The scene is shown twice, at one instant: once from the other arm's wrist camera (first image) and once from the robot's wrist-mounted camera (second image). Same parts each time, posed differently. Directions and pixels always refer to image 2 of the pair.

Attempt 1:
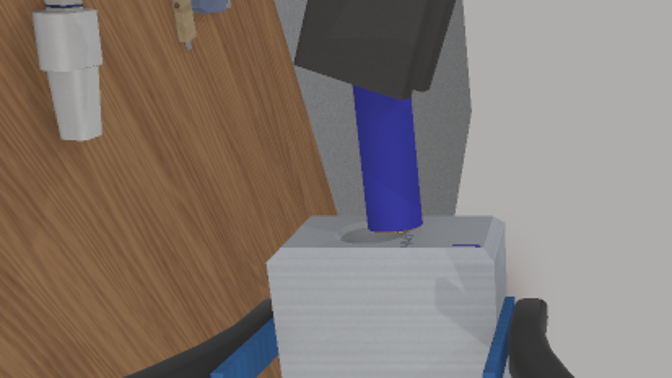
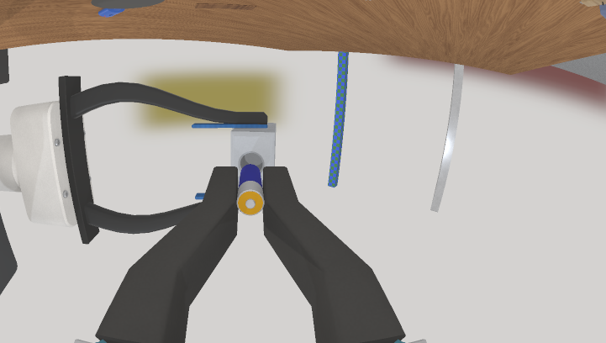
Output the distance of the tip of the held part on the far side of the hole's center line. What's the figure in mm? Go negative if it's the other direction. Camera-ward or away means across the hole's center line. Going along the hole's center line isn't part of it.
+5

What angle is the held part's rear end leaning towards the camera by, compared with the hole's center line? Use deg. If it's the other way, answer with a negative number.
+4
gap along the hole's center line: 1 mm

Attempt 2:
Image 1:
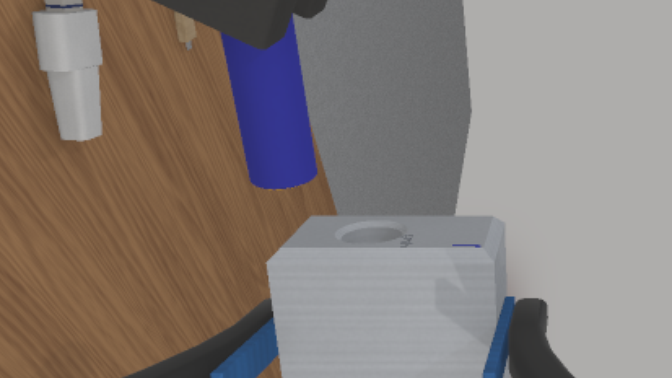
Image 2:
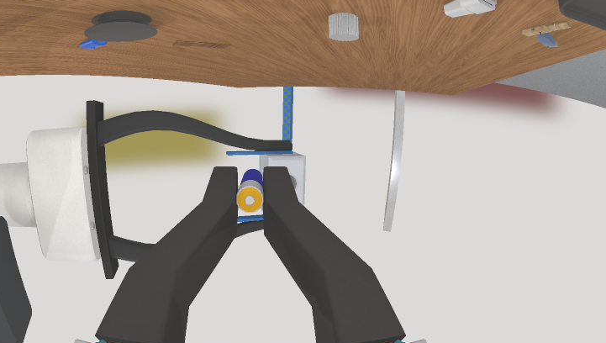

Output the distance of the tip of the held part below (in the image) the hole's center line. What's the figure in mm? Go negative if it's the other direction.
-7

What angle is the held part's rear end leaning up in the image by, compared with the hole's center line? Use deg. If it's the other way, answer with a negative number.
0
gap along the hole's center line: 17 mm
